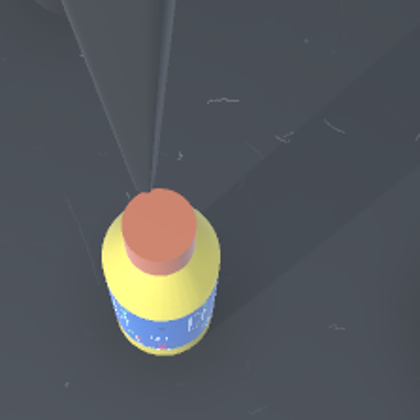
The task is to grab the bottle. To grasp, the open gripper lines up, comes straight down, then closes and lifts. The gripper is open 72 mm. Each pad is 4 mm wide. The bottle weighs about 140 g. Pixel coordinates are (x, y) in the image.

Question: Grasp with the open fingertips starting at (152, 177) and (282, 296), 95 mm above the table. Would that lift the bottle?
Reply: No.
